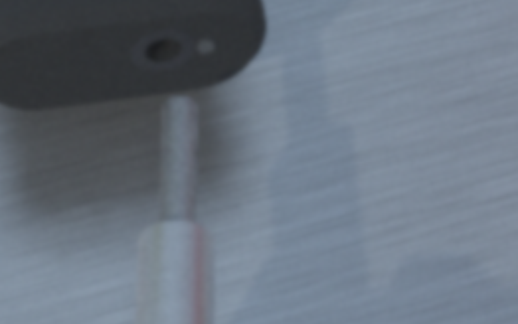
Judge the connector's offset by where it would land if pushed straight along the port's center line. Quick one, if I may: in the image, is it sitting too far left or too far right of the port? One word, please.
right
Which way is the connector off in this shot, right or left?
It's off to the right.
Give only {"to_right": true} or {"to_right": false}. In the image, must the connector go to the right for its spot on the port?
{"to_right": false}
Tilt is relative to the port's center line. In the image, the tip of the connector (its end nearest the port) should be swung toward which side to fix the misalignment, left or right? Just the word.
left
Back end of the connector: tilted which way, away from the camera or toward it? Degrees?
Toward the camera, 5°
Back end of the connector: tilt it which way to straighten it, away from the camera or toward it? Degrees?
Away from the camera, 5°
